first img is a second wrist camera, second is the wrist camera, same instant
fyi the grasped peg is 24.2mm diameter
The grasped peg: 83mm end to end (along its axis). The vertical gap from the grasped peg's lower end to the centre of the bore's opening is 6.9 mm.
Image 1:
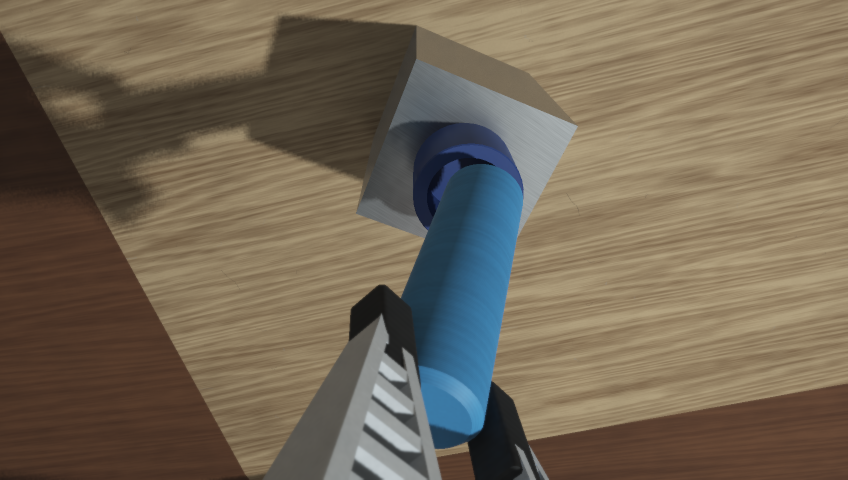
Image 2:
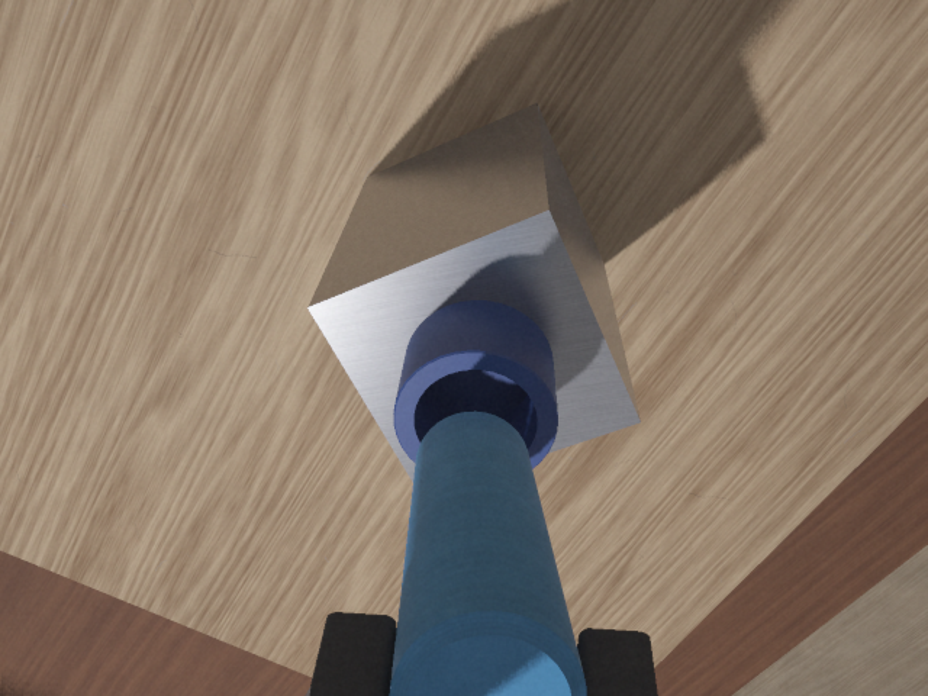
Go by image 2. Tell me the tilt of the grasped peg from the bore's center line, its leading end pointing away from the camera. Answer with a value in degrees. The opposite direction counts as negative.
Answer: 17
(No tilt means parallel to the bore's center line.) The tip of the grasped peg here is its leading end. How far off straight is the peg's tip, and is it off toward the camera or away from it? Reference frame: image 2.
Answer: 17°, away from the camera
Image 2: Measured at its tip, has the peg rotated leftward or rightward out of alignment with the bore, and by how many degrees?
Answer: Leftward, 3°
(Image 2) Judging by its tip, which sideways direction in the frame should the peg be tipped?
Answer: Right
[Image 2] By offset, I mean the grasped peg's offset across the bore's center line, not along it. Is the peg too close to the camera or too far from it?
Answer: Too far
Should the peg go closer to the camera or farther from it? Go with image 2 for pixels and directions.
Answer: Closer
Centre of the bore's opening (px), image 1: x=468, y=197
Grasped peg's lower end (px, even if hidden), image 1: x=484, y=195
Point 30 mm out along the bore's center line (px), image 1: x=477, y=240
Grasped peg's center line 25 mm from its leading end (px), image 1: x=470, y=242
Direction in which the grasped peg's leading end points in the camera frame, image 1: [0.24, -0.56, 0.79]
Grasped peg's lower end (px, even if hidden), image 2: x=472, y=462
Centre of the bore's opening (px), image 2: x=475, y=422
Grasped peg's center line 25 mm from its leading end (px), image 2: x=475, y=511
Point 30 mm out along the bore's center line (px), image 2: x=469, y=514
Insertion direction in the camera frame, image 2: [0.04, -0.48, 0.88]
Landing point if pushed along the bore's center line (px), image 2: x=473, y=443
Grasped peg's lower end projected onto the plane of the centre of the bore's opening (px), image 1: x=482, y=187
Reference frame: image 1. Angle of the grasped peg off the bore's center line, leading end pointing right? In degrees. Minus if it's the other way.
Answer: 16
